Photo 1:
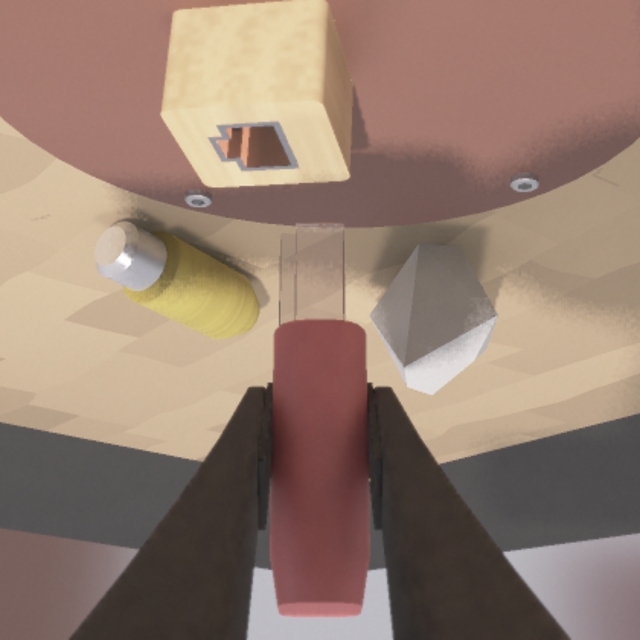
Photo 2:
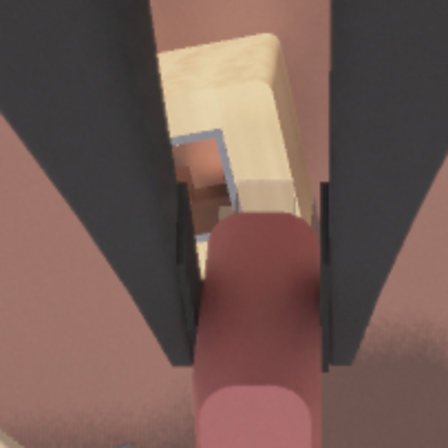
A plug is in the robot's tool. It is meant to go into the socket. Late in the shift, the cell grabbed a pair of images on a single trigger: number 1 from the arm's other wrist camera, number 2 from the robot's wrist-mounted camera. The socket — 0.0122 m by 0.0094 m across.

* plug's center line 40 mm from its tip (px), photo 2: x=258, y=400
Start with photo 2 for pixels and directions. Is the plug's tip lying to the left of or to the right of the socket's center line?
right
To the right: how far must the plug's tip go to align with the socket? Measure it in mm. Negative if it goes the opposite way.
-9
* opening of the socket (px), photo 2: x=198, y=188
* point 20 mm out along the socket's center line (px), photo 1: x=249, y=271
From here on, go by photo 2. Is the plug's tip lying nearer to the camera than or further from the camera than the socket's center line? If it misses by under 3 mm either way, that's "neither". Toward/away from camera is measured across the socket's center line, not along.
nearer
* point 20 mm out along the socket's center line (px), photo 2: x=181, y=260
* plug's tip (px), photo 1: x=319, y=239
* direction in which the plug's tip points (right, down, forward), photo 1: [0.00, -0.90, 0.43]
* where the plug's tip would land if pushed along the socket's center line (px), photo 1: x=324, y=141
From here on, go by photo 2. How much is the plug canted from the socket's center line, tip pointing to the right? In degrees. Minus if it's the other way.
-2
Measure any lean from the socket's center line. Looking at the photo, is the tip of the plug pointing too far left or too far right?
It's pointing too far left.
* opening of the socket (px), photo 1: x=259, y=147
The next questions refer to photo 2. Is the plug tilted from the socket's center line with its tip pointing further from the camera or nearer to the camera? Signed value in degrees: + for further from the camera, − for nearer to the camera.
1
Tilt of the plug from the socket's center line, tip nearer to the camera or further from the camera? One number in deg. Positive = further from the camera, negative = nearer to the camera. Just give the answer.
1
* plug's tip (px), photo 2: x=267, y=225
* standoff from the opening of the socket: 16 mm
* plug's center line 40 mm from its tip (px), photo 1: x=319, y=529
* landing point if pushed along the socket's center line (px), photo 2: x=275, y=170
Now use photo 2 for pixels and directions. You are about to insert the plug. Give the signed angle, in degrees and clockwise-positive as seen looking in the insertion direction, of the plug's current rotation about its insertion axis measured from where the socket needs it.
+11°
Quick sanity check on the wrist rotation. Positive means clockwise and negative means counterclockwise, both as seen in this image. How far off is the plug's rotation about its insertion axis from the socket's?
11°
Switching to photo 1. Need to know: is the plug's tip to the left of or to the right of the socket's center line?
right
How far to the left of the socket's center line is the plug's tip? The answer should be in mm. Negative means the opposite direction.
-10
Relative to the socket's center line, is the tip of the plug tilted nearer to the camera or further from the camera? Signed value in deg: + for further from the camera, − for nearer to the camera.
1
